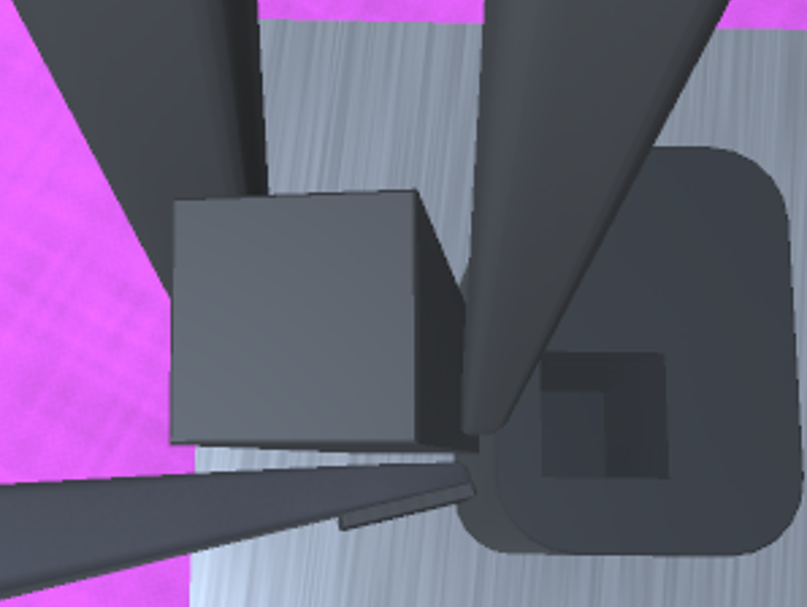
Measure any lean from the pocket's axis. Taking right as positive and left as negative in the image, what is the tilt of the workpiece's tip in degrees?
9°
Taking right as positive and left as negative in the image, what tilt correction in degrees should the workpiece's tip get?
-9°
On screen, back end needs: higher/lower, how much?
Higher, 5°
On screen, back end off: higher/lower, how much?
Lower, 5°
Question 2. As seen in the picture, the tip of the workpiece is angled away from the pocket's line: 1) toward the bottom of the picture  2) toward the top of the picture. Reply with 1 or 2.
2
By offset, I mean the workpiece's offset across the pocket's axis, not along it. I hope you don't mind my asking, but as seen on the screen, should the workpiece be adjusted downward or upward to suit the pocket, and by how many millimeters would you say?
Upward, 1.6 mm
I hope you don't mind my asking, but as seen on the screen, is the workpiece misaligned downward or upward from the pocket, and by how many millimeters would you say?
Downward, 1.6 mm
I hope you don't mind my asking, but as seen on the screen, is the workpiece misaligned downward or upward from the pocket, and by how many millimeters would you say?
Downward, 1.6 mm
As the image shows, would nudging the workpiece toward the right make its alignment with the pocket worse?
No
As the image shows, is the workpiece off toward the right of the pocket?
No
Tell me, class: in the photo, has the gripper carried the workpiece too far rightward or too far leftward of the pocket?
It has carried it too far leftward.
